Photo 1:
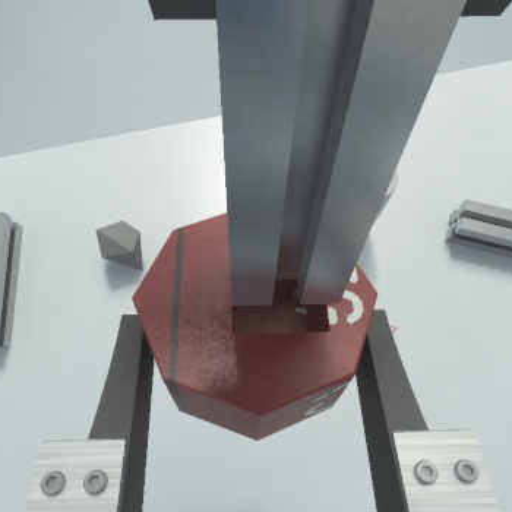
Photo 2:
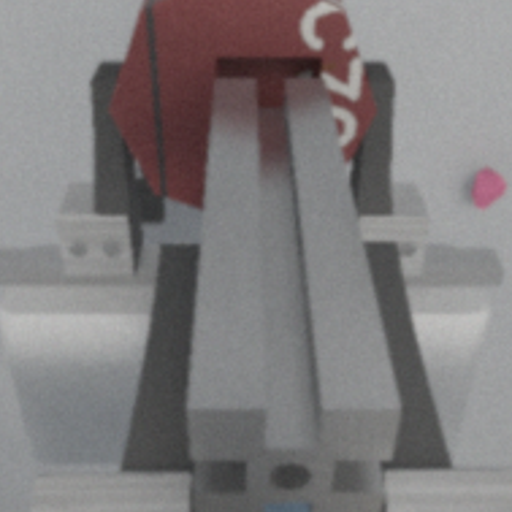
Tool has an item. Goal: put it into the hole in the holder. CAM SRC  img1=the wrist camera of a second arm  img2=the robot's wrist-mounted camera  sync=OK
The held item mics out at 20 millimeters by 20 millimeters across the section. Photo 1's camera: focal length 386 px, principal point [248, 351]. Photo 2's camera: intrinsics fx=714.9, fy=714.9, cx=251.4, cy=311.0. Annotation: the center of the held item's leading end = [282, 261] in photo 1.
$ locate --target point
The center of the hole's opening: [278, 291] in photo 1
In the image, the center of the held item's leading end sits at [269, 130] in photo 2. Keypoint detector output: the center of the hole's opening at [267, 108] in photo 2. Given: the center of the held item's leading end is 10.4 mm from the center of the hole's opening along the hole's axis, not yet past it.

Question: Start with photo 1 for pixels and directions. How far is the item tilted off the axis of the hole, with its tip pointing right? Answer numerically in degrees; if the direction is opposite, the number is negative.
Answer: 0
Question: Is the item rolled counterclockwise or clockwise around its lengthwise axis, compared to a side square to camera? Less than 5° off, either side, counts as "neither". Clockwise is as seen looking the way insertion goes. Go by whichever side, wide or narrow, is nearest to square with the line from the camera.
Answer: Counterclockwise
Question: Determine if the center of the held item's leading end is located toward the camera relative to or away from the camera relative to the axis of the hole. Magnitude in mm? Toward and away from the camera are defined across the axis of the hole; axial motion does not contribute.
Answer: 0.0 mm
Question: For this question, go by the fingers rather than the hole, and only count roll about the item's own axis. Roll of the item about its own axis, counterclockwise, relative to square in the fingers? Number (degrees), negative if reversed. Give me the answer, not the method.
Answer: -1
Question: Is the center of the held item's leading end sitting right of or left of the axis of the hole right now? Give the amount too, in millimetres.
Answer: 0.0 mm
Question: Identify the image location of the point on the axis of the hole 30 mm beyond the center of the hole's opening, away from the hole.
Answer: [294, 178]
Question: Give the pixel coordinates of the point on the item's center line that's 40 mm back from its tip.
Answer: [317, 13]
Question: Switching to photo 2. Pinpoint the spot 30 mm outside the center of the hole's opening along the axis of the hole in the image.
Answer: [272, 180]
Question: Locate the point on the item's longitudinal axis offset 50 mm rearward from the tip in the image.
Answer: [278, 290]
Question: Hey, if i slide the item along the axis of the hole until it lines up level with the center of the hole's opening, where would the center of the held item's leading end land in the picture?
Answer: [267, 108]
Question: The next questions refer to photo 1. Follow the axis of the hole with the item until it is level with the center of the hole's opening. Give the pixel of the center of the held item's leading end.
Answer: [278, 291]
